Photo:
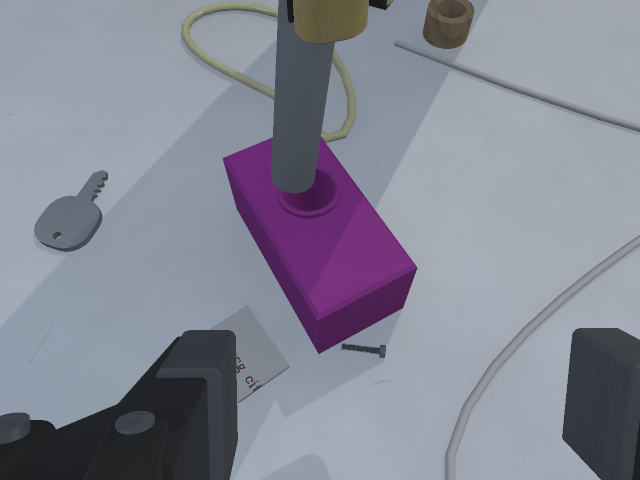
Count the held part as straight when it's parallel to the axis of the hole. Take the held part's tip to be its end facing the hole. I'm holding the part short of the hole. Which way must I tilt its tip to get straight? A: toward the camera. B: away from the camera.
B

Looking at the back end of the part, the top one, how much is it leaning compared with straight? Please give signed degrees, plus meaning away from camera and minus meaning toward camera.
+4.5°

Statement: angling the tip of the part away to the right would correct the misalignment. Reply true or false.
true

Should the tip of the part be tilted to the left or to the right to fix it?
The tip should be tilted to the right.

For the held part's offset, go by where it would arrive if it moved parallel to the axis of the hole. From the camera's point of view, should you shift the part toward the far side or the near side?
The near side

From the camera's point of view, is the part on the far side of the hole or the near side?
The far side

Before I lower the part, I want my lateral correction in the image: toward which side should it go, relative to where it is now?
The right.

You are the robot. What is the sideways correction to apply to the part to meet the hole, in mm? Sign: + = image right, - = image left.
+5.7 mm
